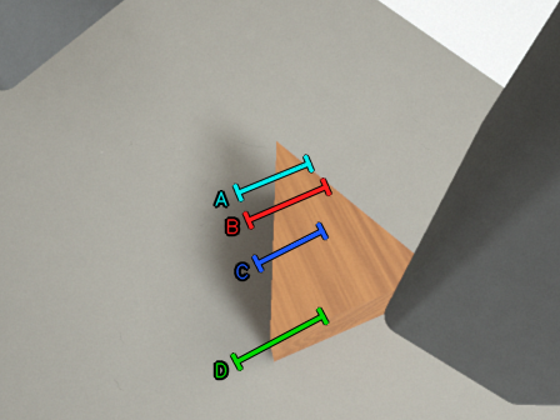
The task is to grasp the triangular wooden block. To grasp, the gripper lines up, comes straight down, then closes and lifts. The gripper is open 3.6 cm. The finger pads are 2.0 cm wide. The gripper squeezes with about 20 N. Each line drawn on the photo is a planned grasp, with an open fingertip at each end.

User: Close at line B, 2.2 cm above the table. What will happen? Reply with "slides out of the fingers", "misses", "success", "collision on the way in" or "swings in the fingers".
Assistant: success
